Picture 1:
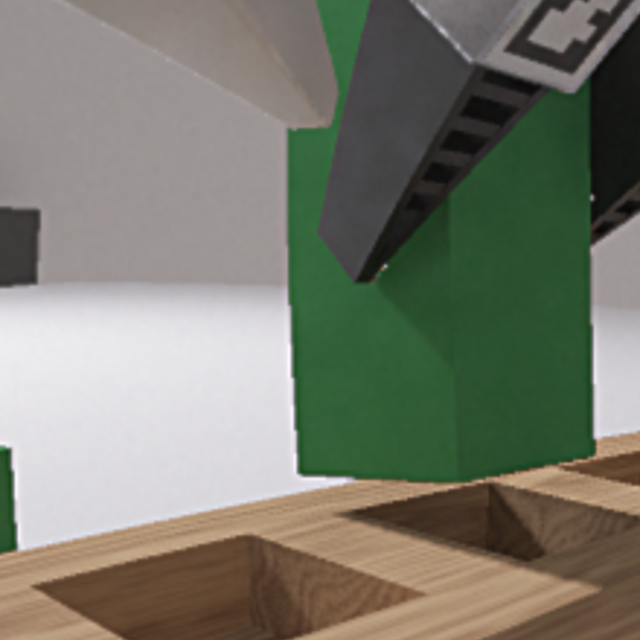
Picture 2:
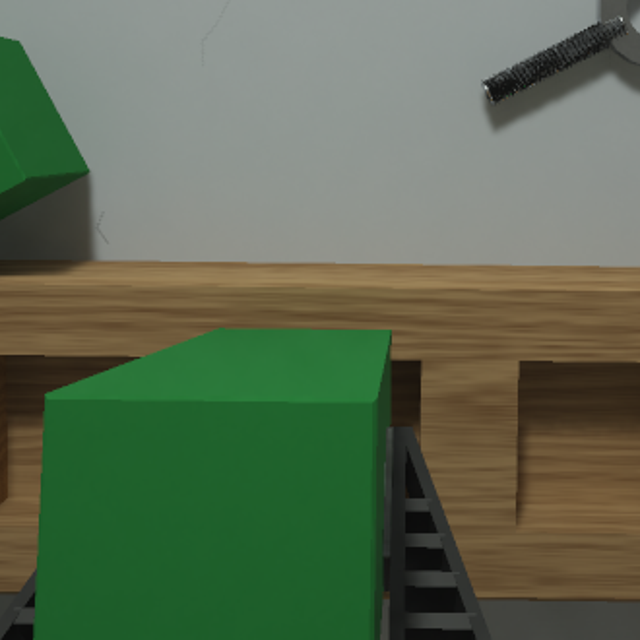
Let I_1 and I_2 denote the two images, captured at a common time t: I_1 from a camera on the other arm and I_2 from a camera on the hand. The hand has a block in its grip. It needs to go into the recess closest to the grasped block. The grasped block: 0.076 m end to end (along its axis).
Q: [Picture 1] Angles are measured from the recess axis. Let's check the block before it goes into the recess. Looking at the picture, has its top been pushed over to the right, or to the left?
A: Left
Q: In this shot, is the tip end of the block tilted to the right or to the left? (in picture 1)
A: It's tilted to the right.
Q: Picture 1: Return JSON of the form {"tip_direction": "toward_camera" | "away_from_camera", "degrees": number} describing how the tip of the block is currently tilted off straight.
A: {"tip_direction": "toward_camera", "degrees": 5}
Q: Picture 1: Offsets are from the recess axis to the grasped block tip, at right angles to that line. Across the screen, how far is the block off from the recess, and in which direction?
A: 8.8 mm to the left
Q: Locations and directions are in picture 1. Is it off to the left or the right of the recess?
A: left
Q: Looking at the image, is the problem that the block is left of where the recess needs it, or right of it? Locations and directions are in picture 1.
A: It's left of it.
